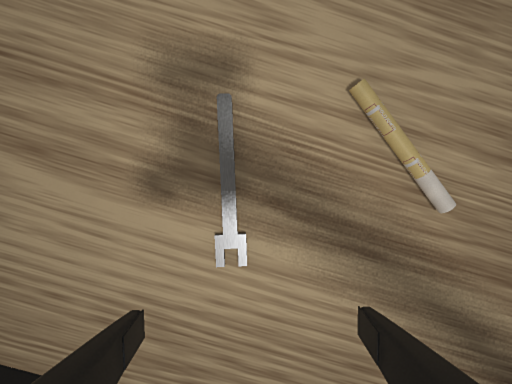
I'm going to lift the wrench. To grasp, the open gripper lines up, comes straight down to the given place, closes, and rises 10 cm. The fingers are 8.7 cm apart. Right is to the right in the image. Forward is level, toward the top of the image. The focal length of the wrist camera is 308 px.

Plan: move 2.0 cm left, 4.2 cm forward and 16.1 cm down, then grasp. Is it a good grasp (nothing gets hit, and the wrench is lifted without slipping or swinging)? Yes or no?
Yes

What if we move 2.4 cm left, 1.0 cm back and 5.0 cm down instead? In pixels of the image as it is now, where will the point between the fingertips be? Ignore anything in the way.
(209, 295)

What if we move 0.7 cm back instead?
(251, 338)

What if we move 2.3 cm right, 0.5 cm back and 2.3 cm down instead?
(297, 307)

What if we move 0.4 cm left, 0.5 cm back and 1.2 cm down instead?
(242, 318)

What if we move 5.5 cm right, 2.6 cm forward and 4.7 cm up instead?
(470, 318)
